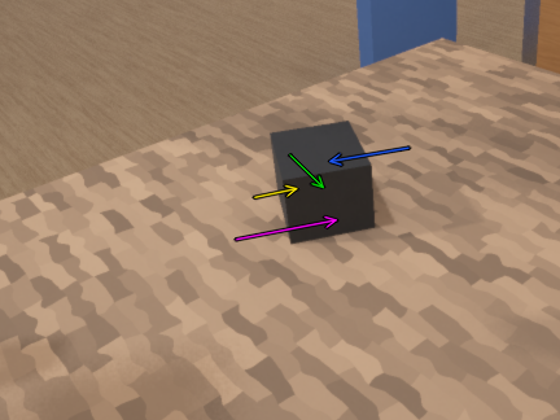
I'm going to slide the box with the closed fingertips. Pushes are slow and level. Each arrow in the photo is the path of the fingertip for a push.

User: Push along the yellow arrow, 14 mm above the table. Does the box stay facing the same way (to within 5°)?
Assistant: No
